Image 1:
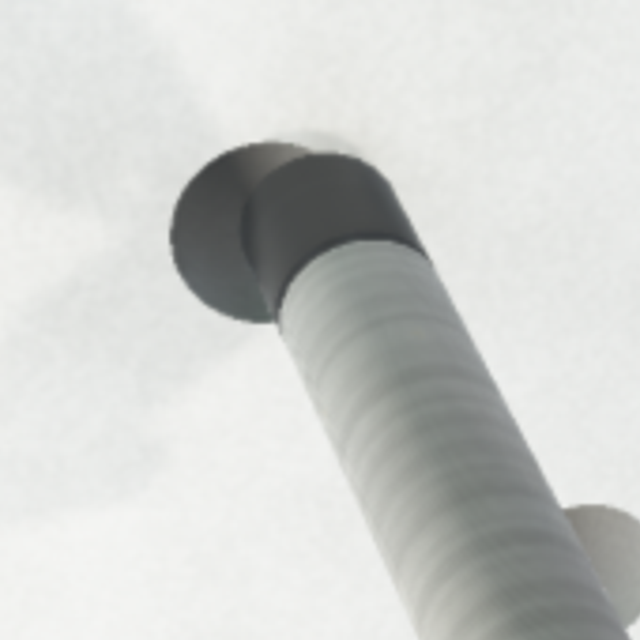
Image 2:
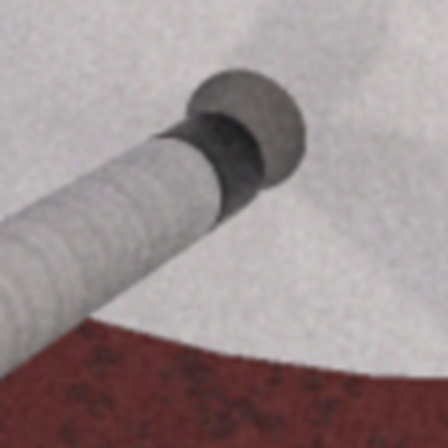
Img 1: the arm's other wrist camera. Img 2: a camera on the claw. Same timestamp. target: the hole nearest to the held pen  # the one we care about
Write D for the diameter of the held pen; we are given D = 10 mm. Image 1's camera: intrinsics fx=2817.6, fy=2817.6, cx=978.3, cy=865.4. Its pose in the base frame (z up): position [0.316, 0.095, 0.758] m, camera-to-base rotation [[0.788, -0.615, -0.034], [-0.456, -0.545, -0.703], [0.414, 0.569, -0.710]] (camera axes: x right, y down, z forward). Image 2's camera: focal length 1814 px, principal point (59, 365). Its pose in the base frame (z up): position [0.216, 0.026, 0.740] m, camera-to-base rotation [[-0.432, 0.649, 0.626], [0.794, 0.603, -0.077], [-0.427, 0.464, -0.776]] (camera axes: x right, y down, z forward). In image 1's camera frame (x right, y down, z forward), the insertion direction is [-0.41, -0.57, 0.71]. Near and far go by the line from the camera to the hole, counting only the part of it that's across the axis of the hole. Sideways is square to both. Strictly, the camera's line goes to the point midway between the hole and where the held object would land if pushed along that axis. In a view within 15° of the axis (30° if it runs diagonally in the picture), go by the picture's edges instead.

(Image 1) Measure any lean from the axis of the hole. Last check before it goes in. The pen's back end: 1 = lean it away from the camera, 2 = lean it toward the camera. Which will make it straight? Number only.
2
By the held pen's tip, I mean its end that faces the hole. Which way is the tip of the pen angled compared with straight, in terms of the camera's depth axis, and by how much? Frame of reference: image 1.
Toward the camera, 7°
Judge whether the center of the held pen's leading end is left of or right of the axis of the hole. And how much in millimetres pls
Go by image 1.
3.1 mm right
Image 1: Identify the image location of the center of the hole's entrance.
(268, 234)
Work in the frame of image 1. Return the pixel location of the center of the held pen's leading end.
(316, 216)
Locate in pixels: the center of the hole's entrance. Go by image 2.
(244, 131)
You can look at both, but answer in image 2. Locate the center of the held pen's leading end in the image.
(219, 161)
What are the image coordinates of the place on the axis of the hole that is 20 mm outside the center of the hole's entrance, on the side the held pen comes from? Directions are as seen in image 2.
(161, 218)
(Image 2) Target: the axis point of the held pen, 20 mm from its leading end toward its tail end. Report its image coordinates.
(121, 221)
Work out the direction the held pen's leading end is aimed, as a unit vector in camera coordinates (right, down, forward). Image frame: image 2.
[0.48, -0.34, 0.81]
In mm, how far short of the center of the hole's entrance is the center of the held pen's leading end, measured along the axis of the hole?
1.7 mm
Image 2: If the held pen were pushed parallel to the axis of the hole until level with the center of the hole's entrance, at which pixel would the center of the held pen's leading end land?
(226, 154)
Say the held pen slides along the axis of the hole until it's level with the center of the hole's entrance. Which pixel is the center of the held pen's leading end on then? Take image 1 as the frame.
(309, 205)
